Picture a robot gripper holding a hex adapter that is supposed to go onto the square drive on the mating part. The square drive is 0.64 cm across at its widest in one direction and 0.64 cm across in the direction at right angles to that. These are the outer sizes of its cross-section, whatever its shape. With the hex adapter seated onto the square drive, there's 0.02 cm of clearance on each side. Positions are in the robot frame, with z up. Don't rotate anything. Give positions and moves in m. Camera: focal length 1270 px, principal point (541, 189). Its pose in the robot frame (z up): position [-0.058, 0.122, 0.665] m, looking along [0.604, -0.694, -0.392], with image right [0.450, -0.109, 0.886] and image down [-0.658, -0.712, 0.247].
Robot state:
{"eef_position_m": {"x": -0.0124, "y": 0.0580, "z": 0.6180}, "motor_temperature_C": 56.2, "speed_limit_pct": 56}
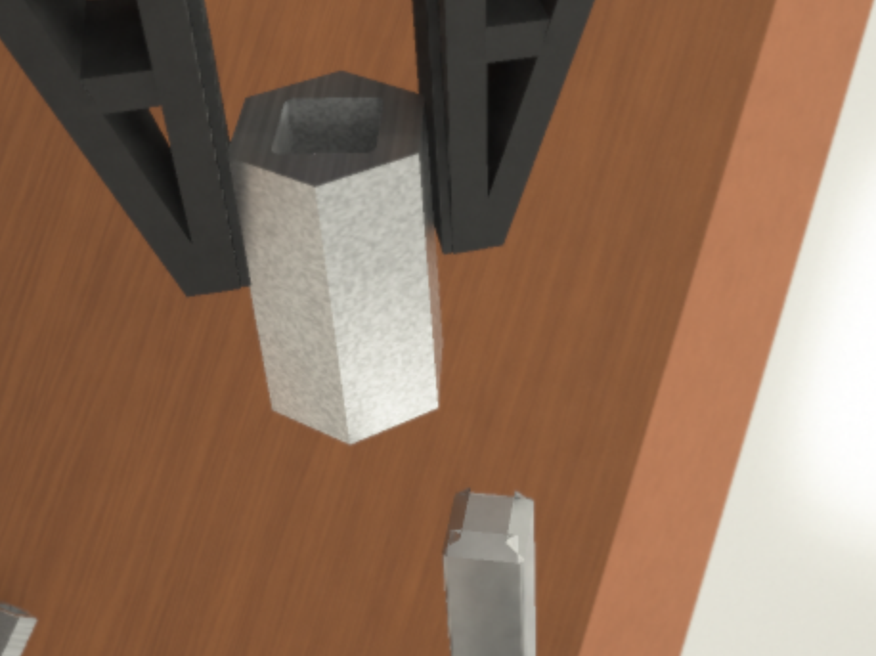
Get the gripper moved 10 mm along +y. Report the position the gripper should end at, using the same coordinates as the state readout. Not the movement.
{"x": -0.0124, "y": 0.0680, "z": 0.6180}

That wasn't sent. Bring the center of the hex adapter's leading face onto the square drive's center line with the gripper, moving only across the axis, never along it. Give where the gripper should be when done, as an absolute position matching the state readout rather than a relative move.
{"x": -0.0132, "y": 0.0579, "z": 0.6294}
